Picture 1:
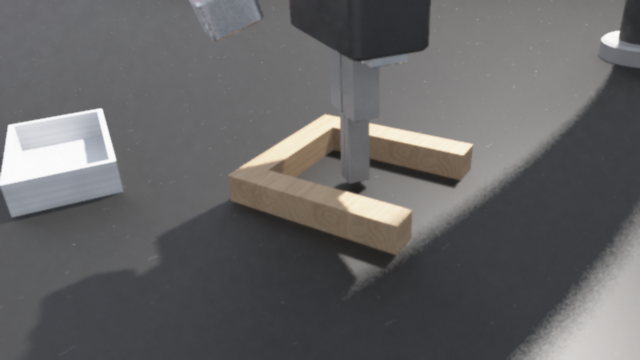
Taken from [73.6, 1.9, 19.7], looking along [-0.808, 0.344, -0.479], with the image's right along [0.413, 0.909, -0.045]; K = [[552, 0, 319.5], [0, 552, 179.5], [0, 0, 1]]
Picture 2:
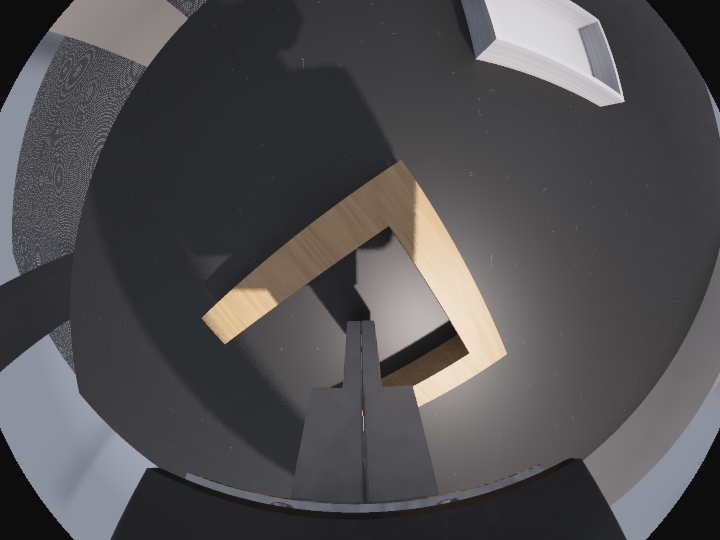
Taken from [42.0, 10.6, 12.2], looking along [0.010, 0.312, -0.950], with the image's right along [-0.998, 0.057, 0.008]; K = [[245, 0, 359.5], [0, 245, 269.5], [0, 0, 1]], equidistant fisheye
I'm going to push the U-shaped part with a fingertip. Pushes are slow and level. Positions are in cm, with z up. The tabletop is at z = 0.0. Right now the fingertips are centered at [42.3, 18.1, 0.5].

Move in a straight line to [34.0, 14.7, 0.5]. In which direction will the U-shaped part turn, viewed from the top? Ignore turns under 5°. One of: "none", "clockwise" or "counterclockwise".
none

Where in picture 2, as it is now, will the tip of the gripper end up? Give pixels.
[502, 266]

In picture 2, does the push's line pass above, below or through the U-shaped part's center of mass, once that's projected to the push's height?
Through it
